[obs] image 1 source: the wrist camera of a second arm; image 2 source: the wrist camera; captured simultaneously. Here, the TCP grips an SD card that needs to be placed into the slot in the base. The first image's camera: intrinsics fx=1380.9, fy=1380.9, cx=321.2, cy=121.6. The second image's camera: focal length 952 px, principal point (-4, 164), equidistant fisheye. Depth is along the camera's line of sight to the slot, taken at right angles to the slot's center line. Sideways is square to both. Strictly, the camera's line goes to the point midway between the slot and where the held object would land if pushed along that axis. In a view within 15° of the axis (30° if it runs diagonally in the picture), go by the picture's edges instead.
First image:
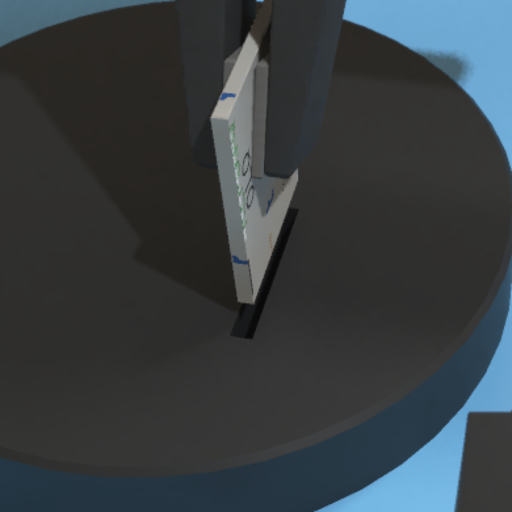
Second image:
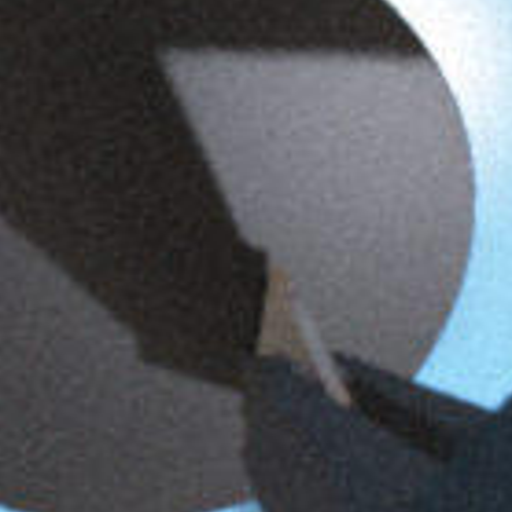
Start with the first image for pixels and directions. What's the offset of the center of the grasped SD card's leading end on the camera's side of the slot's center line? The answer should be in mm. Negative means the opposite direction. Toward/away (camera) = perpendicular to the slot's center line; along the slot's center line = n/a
-3.0
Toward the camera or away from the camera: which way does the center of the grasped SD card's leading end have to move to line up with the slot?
toward
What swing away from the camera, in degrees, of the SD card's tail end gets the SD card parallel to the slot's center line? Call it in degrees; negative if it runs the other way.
+0.5
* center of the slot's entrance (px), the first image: (266, 269)
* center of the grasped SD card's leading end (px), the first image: (269, 238)
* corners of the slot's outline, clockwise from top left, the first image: (278, 206), (299, 209), (252, 339), (229, 335)
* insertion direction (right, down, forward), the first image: [0.03, 0.77, 0.64]
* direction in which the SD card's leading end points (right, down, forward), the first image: [0.06, 0.76, 0.65]
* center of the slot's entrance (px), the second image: (260, 346)
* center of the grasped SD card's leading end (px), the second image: (266, 338)
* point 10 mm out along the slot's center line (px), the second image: (277, 384)
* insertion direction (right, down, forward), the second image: [0.00, -0.37, 0.93]
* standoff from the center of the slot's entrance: 2.8 mm
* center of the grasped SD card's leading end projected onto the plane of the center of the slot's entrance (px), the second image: (262, 328)
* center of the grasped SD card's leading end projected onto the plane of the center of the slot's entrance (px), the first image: (270, 253)
